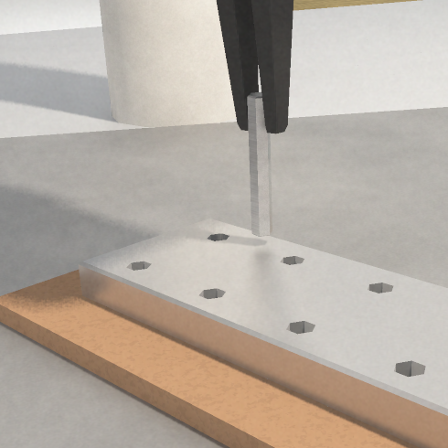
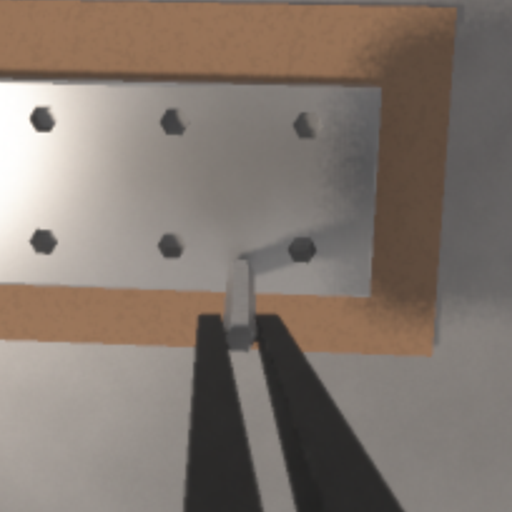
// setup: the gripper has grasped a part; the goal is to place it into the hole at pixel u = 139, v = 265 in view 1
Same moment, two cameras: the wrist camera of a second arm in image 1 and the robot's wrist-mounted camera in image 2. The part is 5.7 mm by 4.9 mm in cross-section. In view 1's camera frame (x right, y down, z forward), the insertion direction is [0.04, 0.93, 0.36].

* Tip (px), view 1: (262, 233)
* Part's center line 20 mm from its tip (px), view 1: (260, 160)
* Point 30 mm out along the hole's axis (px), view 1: (126, 148)
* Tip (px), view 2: (240, 270)
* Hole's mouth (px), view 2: (307, 125)
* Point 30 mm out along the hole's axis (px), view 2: (332, 149)
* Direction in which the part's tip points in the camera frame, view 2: [0.10, -0.10, 0.99]
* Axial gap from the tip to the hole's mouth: 2.9 mm
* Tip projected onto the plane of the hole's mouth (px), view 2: (240, 266)
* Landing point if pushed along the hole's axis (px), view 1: (262, 243)
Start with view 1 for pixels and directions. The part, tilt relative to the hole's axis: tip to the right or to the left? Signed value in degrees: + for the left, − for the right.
1
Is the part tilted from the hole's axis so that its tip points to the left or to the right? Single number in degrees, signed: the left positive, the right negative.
1
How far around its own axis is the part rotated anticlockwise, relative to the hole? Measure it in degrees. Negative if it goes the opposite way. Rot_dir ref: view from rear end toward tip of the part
1
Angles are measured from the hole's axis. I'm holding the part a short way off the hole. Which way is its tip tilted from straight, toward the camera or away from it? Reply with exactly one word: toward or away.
away
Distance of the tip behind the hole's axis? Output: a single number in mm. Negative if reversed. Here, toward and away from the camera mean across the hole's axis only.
9.7
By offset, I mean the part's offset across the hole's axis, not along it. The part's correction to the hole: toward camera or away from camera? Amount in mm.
Toward camera, 9.7 mm.
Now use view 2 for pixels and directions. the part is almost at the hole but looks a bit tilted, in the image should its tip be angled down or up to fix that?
its tip should be angled up.
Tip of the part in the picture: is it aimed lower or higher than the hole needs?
lower
